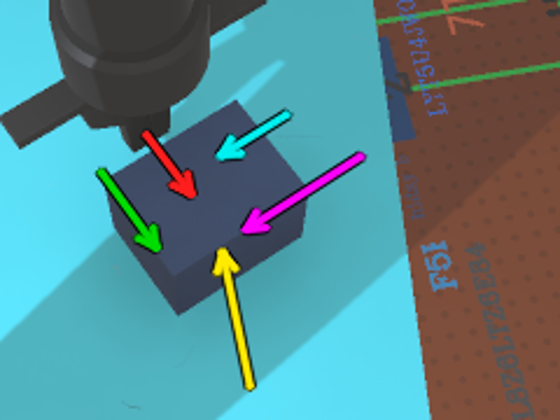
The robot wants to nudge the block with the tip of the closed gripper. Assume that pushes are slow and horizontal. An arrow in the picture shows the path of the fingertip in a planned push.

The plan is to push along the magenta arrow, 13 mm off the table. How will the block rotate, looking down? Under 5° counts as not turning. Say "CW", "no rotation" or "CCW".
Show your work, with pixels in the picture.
The push goes from [360, 156] to [245, 229].
In the picture, it goes mostly left.
The center of mass is at [206, 209]. Projected to the push's height, it's at [206, 219].
The push's line passes below the center of mass.
Pushing left, below the center of mass, turns it clockwise.
Answer: CW
